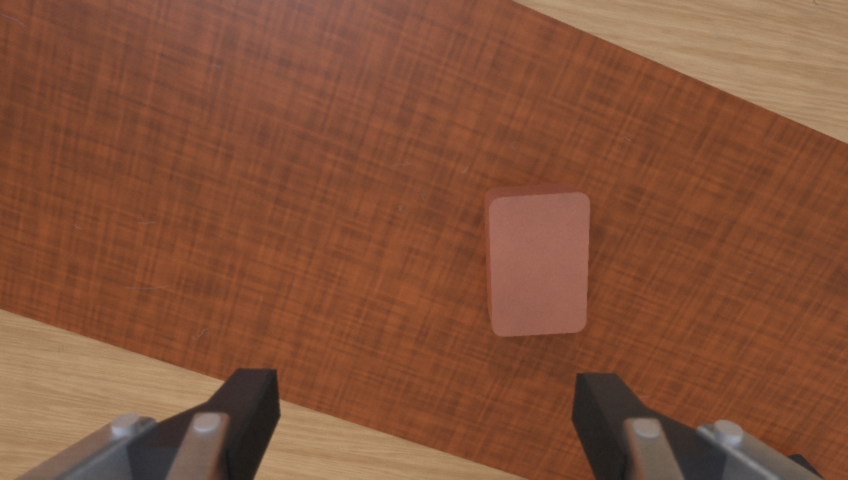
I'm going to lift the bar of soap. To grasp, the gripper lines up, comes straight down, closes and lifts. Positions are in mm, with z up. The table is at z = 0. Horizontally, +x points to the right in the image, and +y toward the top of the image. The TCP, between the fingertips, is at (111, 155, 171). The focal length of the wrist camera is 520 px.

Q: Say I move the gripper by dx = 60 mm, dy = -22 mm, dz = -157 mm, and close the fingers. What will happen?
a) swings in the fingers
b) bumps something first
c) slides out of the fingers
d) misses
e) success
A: e

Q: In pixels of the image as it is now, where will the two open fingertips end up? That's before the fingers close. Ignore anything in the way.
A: (475, 254) and (603, 255)

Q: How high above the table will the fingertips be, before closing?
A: 14 mm

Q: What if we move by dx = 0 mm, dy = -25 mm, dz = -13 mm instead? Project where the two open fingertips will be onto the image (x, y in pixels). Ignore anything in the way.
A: (300, 445) and (552, 448)

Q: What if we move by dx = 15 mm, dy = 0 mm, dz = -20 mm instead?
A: (354, 348) and (608, 351)

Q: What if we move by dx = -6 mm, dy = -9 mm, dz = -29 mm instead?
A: (287, 360) and (522, 363)

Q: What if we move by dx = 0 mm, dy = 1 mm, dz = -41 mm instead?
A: (315, 311) and (538, 314)
